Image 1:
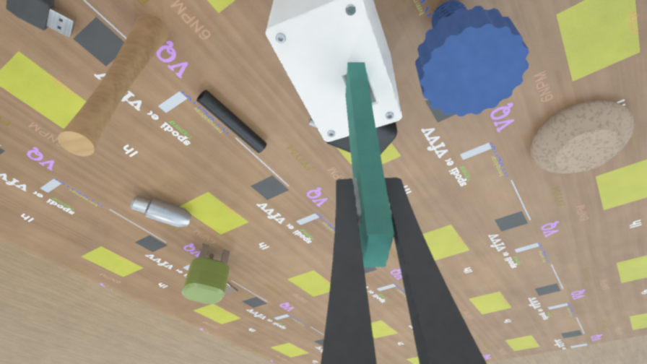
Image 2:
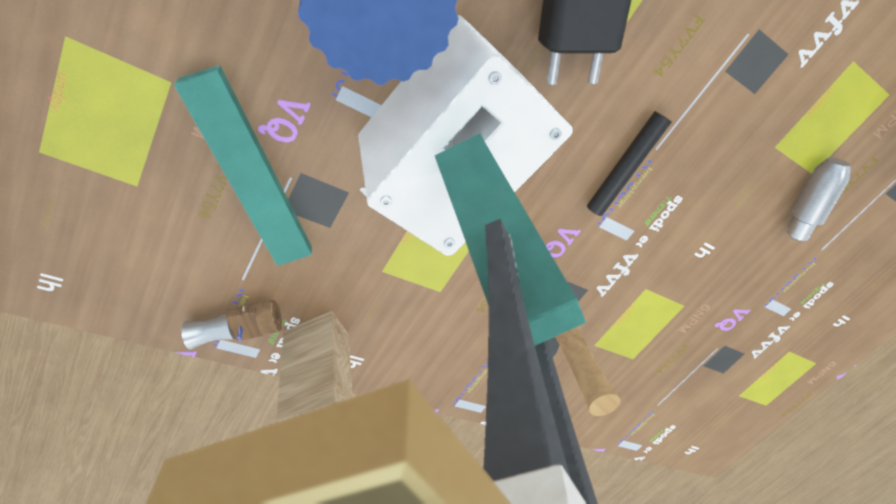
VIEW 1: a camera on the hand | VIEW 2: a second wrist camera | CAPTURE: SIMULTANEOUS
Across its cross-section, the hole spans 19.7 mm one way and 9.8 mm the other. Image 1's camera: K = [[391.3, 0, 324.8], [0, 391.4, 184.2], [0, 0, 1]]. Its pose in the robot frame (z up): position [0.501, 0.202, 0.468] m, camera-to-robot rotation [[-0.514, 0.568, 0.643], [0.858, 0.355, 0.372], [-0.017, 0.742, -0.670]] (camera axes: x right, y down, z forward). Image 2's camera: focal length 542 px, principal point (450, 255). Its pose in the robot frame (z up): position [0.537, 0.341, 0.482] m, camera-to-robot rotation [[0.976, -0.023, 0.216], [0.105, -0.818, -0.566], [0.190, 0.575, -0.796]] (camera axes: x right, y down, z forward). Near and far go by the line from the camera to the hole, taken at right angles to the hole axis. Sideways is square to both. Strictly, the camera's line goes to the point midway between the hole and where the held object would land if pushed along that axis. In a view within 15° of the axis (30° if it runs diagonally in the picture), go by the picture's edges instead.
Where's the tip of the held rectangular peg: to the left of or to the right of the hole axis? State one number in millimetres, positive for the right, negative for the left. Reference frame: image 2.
-6
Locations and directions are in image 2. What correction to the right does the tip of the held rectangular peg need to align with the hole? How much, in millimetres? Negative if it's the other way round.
6
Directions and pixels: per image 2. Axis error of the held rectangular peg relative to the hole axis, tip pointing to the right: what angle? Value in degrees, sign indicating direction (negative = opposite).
0.2
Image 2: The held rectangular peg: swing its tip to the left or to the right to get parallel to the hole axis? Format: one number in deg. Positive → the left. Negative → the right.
0.2
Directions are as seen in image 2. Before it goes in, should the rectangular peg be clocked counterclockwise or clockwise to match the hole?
counterclockwise
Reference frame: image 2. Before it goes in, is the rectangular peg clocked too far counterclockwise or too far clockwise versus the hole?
clockwise
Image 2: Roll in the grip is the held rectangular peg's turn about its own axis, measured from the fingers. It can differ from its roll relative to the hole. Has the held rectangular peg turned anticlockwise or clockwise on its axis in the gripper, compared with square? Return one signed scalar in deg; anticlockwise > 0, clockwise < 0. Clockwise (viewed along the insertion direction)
-1.9
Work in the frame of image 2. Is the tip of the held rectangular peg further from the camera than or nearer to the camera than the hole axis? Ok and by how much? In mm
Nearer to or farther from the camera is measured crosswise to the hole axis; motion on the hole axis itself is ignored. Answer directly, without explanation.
3 mm further
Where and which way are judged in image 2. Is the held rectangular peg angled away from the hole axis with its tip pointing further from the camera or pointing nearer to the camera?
Further
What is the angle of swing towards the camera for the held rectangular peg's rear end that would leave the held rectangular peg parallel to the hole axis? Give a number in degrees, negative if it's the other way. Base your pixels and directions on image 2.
-2.2
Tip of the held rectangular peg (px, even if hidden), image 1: (354, 78)
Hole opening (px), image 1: (360, 89)
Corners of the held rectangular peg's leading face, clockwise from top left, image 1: (348, 62), (363, 62), (360, 94), (346, 94)
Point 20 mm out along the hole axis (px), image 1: (362, 116)
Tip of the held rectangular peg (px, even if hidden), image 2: (461, 152)
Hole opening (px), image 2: (473, 137)
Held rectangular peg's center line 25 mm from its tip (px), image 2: (475, 184)
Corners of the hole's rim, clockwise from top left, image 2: (482, 106), (502, 123), (463, 165), (444, 149)
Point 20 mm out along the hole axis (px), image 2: (487, 162)
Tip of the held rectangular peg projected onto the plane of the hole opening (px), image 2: (460, 152)
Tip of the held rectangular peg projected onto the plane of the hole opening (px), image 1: (354, 78)
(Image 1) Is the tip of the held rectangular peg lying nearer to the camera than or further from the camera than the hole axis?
Nearer
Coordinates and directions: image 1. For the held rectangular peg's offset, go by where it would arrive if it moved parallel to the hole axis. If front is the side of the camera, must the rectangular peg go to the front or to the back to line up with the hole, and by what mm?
To the back, 6 mm.
